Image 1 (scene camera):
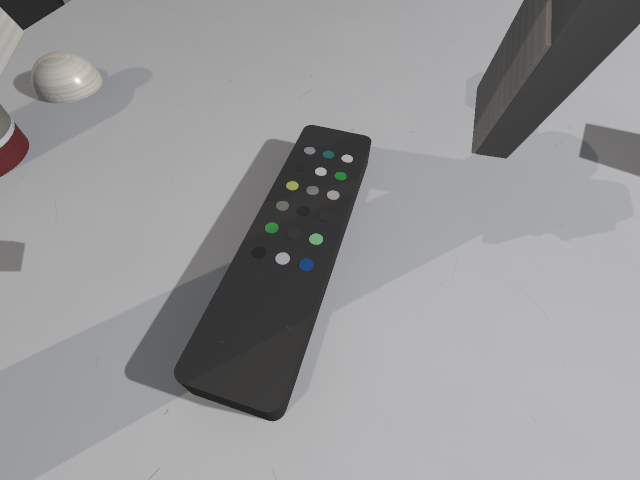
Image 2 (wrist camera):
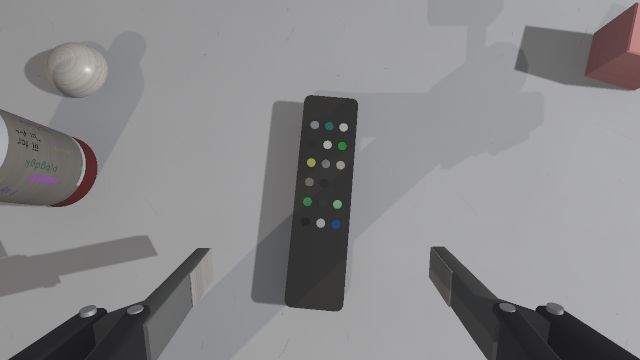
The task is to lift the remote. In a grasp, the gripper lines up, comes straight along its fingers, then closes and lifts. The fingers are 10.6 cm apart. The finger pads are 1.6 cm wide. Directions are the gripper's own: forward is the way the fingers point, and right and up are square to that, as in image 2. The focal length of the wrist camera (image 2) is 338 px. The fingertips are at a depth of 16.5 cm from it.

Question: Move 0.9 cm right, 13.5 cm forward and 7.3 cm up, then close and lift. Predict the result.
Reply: It's held firmly, and lifts cleanly.
